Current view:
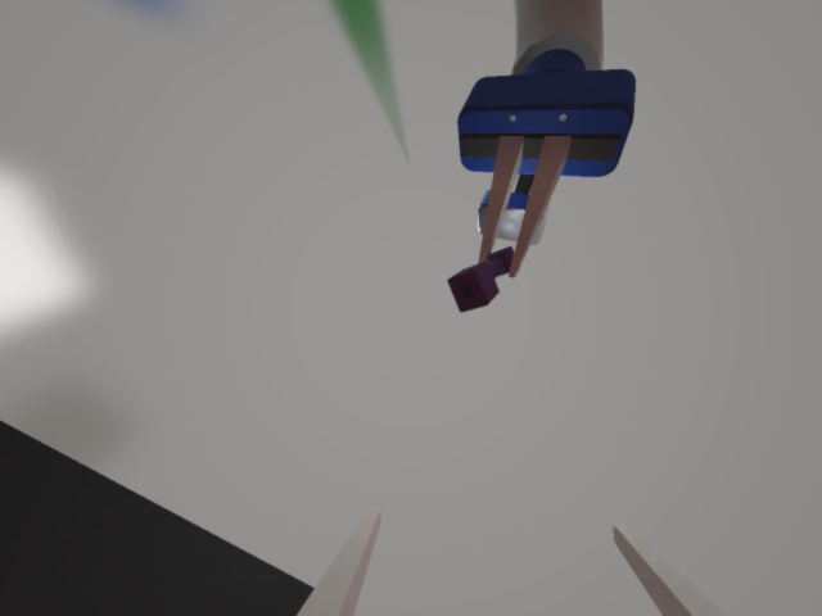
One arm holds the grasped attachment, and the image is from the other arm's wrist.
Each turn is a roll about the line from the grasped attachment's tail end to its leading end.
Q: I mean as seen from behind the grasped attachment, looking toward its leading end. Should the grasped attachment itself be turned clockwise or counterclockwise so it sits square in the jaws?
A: counterclockwise

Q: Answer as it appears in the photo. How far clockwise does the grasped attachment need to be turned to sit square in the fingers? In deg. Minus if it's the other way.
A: 29

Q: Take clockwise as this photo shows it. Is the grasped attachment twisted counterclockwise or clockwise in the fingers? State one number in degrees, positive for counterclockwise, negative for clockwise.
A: 29
